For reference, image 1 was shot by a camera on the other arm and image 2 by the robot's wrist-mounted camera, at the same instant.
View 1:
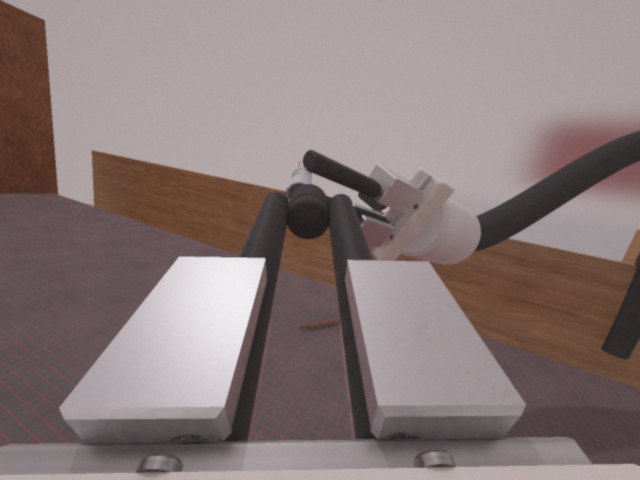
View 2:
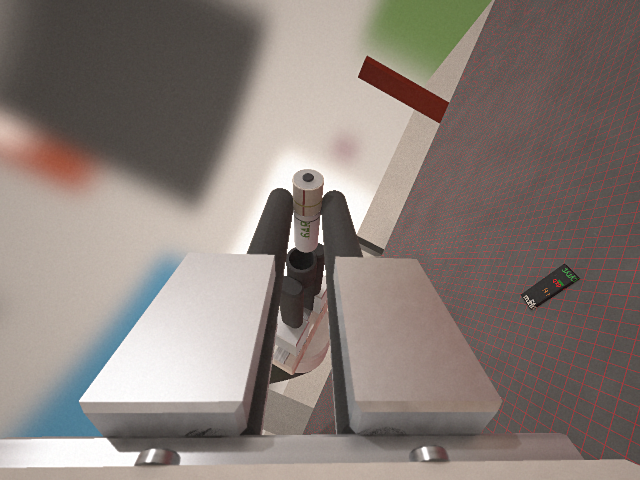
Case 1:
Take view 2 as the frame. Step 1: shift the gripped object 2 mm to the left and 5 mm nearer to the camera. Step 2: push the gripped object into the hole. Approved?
Yes. It's already straight, so go ahead.
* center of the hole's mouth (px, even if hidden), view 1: [308, 201]
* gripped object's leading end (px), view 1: [299, 194]
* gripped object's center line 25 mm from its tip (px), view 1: [300, 180]
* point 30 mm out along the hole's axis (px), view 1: [309, 184]
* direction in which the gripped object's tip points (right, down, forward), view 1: [0.03, 0.51, -0.86]
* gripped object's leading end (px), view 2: [306, 242]
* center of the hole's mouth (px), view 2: [301, 258]
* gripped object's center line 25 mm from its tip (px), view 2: [307, 215]
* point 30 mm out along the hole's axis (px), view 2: [302, 229]
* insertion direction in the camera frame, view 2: [-0.06, 0.58, 0.81]
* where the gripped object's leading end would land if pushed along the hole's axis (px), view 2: [305, 252]
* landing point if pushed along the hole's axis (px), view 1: [298, 201]
